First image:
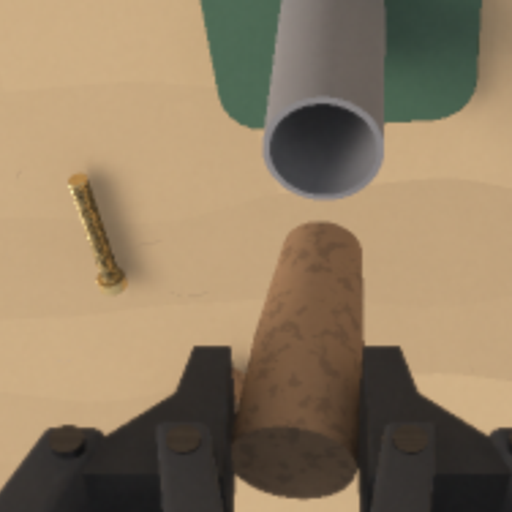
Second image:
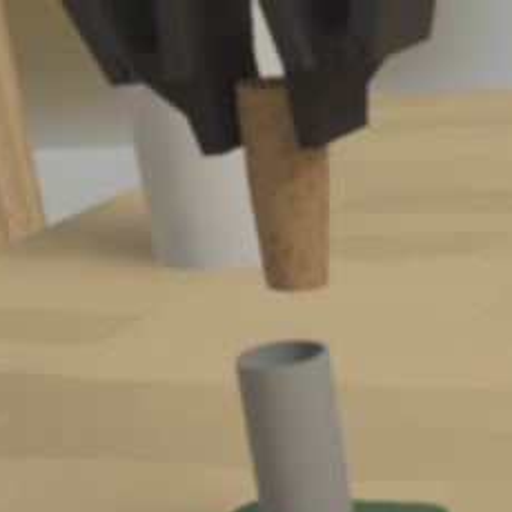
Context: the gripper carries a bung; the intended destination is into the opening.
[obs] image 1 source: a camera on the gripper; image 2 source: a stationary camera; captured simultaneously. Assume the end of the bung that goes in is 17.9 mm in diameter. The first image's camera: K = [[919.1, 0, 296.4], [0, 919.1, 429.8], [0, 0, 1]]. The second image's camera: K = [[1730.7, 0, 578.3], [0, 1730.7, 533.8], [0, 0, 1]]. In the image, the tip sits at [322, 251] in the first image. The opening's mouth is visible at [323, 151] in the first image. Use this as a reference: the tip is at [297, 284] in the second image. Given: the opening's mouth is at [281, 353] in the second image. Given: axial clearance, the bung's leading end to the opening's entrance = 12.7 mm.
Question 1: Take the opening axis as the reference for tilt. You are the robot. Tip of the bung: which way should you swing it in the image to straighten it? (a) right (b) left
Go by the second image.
a

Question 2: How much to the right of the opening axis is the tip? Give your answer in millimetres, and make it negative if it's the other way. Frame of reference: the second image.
6

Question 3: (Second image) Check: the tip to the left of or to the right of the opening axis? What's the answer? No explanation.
Right

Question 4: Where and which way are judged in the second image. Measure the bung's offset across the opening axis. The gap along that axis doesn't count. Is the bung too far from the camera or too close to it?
Too far from the camera, by 10 mm.

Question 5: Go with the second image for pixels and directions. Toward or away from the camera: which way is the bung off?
Away from the camera
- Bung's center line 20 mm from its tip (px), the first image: [310, 338]
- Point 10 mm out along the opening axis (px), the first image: [320, 188]
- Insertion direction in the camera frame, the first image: [0.06, -0.80, 0.60]
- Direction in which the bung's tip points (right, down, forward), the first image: [0.12, -0.81, 0.58]
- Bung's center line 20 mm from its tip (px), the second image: [289, 195]
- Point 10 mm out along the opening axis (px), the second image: [274, 310]
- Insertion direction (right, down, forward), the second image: [0.09, 0.91, 0.40]
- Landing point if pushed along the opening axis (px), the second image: [305, 338]
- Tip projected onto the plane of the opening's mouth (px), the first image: [325, 204]
